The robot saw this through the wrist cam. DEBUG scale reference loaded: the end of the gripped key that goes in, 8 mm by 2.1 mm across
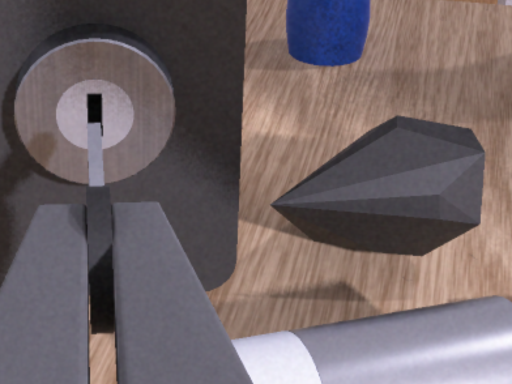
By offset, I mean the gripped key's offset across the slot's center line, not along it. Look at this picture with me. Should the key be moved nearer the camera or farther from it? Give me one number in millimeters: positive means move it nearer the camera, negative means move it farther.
-5.4 mm
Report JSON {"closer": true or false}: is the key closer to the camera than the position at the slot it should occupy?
{"closer": true}
